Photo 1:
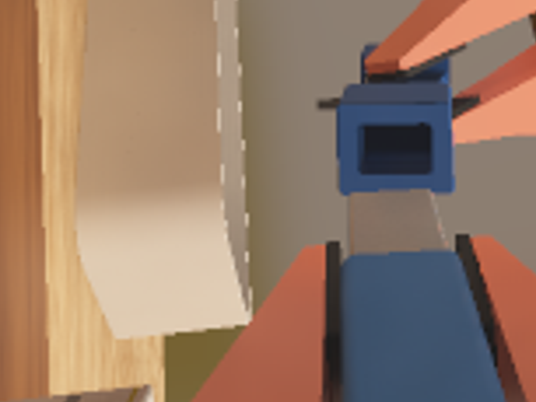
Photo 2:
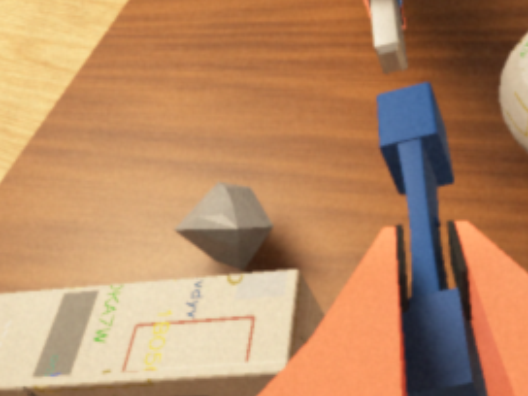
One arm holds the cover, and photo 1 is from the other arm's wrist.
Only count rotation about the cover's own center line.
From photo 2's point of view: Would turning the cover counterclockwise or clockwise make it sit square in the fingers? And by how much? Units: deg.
clockwise, 12°
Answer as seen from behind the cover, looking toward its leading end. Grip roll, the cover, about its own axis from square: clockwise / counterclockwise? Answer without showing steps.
counterclockwise
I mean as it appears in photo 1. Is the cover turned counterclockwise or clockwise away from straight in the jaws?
clockwise
